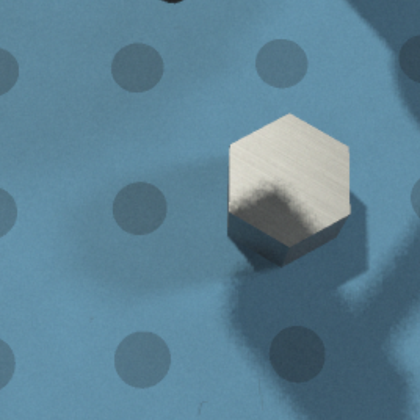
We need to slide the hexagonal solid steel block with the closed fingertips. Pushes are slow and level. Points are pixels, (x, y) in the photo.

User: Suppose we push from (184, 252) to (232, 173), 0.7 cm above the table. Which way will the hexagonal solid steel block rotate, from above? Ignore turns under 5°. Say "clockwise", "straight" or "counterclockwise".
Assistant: clockwise
